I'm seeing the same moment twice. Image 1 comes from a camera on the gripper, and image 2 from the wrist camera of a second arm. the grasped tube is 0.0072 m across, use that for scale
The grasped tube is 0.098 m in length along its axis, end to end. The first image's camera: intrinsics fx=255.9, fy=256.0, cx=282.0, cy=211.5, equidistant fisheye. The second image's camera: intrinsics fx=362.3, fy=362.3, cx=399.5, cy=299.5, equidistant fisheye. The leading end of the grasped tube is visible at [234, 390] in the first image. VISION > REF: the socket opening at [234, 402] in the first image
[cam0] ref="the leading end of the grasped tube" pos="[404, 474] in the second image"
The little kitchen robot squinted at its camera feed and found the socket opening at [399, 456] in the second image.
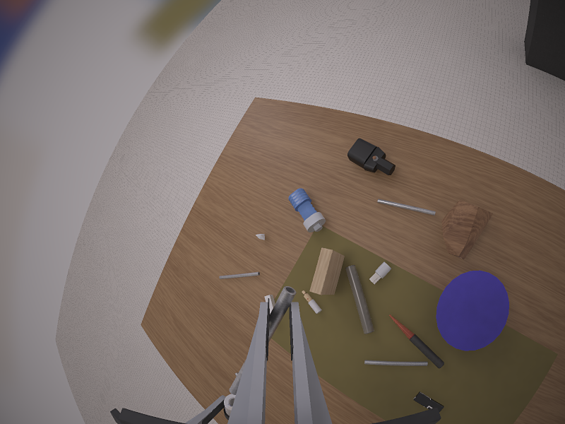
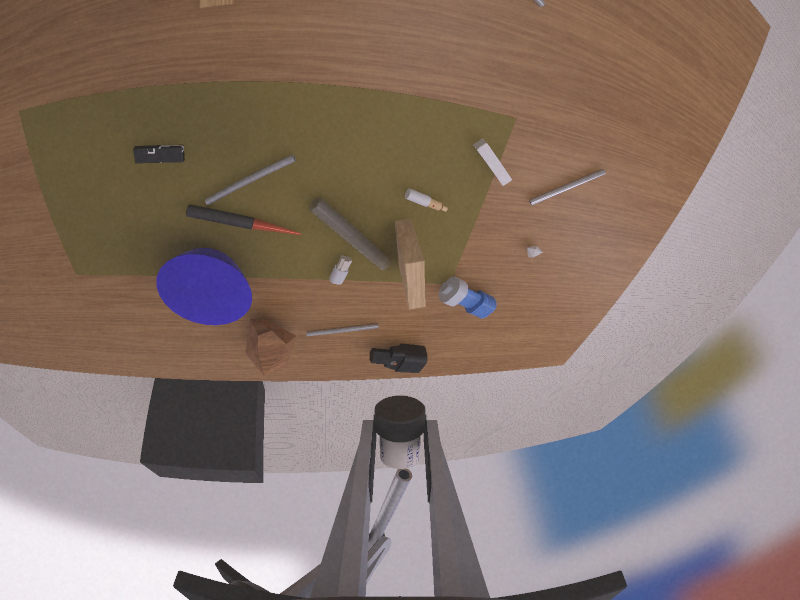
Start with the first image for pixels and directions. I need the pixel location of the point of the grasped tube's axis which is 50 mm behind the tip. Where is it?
[257, 349]
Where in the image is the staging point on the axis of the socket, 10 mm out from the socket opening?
[233, 396]
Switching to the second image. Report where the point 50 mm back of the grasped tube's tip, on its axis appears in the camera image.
[383, 519]
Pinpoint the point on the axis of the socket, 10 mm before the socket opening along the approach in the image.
[399, 474]
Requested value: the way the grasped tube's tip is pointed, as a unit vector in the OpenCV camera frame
[0.21, -0.83, -0.51]
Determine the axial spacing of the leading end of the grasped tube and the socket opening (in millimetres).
13.1 mm
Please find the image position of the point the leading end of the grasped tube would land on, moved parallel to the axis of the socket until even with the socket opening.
[404, 452]
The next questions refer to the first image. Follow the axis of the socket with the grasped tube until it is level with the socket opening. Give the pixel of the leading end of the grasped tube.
[234, 398]
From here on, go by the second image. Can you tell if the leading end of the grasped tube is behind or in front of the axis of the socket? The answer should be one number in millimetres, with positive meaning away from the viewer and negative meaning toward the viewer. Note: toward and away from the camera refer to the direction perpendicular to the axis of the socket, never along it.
2.9
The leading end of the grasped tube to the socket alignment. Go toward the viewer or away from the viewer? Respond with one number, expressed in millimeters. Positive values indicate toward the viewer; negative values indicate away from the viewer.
2.9
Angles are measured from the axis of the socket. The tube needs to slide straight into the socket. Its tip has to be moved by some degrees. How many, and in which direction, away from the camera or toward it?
15.3 degrees, away from the camera.
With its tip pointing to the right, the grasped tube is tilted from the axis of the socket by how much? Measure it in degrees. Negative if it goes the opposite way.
12.3
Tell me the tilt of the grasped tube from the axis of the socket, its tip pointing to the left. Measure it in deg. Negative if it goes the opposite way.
-12.3
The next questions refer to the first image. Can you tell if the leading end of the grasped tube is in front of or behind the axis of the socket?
behind
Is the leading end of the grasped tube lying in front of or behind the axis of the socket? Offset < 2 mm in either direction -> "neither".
behind
